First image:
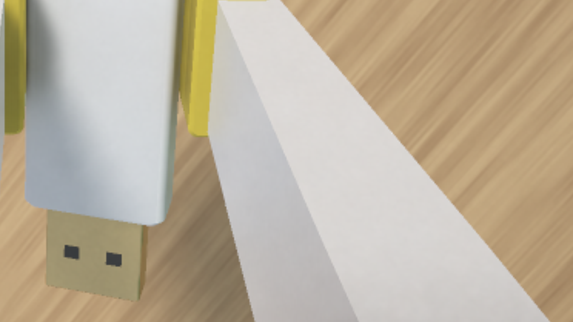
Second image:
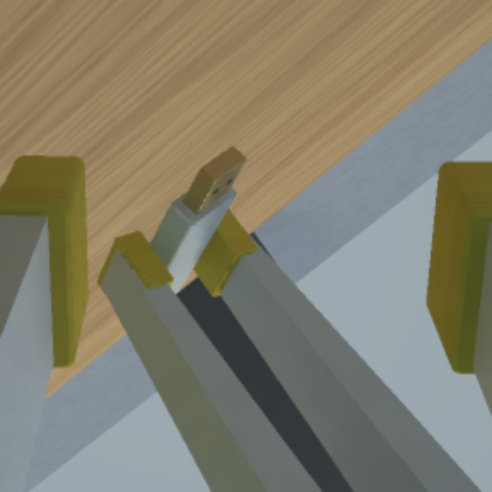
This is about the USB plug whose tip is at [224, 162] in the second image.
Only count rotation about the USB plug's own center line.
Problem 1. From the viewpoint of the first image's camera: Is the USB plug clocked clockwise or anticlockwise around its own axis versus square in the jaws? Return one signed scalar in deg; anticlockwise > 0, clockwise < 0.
-15.4
